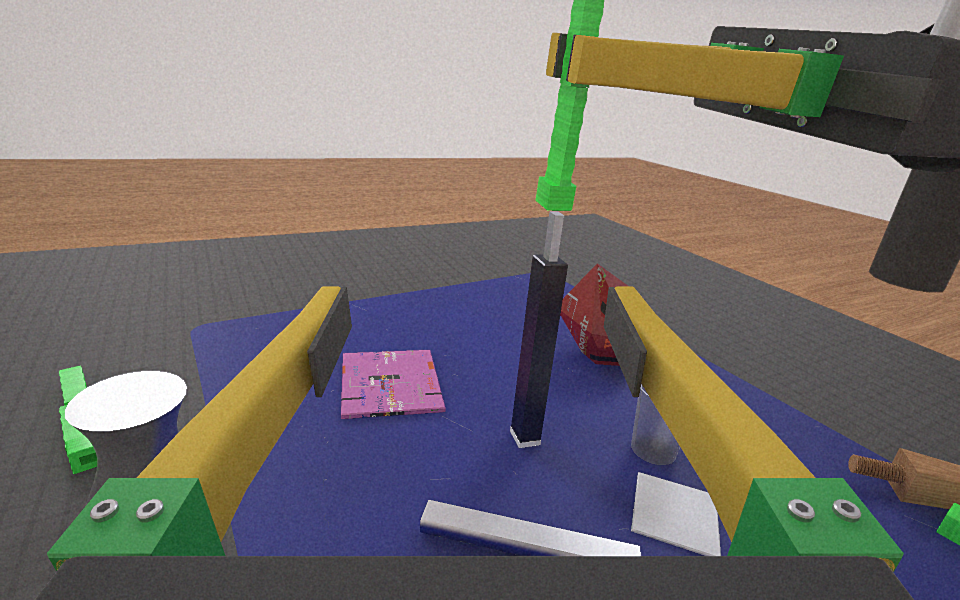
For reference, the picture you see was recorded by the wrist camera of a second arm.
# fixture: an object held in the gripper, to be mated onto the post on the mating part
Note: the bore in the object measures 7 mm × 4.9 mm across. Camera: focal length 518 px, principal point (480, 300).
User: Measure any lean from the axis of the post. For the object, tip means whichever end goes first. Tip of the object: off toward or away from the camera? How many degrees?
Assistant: Away, 4°
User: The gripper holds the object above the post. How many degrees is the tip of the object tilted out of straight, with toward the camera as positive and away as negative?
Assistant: -4°
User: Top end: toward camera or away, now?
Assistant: toward
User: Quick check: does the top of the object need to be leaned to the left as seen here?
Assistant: Yes.
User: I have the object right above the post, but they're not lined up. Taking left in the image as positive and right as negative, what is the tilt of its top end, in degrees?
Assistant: -2°
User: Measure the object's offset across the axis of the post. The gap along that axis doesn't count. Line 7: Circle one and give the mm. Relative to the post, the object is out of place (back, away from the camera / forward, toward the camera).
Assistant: Forward, toward the camera, 9.3 mm
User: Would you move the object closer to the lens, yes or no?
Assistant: No
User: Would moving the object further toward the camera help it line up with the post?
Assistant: No
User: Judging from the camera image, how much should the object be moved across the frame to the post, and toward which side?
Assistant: 2.0 mm toward the right
